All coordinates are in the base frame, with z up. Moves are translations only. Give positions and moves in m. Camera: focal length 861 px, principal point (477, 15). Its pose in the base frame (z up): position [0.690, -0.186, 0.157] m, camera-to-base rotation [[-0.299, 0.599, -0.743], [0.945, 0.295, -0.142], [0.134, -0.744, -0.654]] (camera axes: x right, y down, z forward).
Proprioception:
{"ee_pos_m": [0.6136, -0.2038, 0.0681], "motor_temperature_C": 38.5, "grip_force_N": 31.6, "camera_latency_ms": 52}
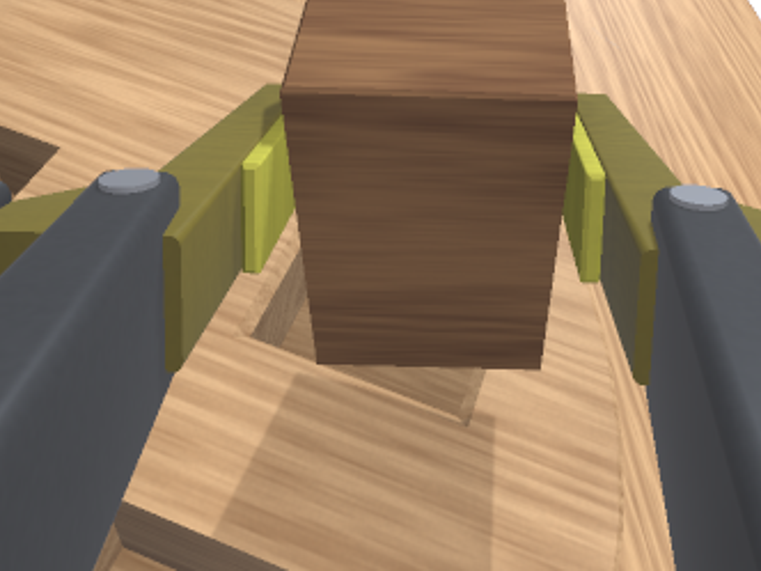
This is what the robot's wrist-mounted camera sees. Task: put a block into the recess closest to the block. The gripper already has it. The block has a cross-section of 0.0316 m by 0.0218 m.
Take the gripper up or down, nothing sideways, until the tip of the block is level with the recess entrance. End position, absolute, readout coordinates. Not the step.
[0.6136, -0.2038, 0.0546]

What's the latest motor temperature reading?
38.5 C

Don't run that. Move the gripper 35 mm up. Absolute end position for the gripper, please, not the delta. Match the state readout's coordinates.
[0.6136, -0.2038, 0.1031]
